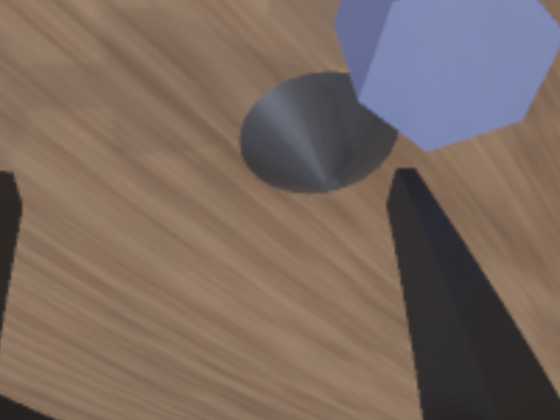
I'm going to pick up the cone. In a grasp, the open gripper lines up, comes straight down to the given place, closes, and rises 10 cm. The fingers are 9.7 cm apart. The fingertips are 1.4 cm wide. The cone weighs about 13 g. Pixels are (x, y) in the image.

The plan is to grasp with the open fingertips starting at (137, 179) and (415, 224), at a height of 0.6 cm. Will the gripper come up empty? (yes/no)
yes
